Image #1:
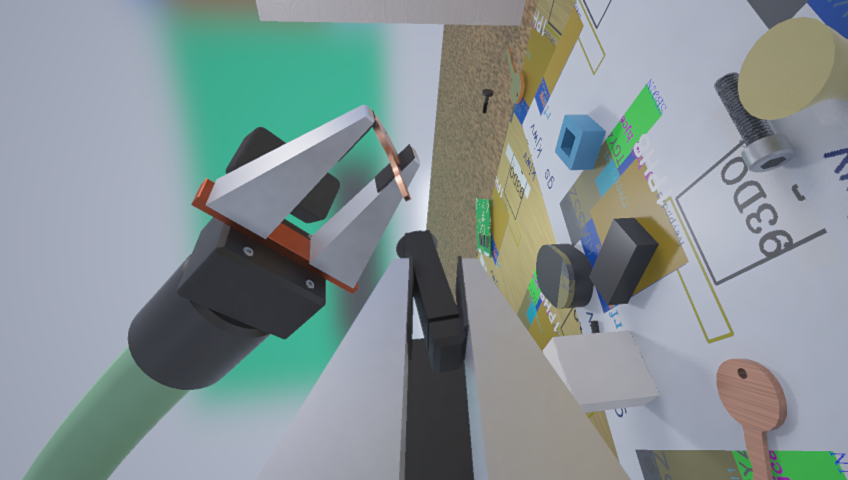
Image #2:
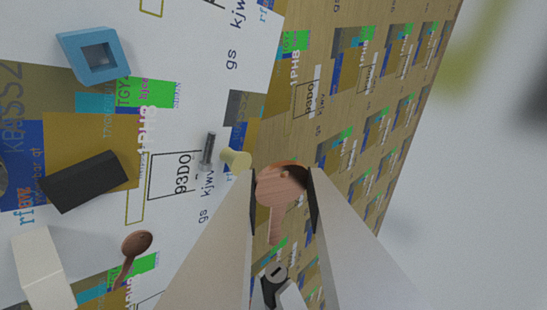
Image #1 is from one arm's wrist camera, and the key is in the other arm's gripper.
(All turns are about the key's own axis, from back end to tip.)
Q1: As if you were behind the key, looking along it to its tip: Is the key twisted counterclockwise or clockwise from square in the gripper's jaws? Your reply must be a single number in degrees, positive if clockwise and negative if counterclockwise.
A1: -18
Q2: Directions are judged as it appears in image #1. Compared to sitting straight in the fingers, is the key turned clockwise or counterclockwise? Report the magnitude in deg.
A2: 18° clockwise
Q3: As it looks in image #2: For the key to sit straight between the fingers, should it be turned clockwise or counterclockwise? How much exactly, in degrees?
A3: 18° clockwise
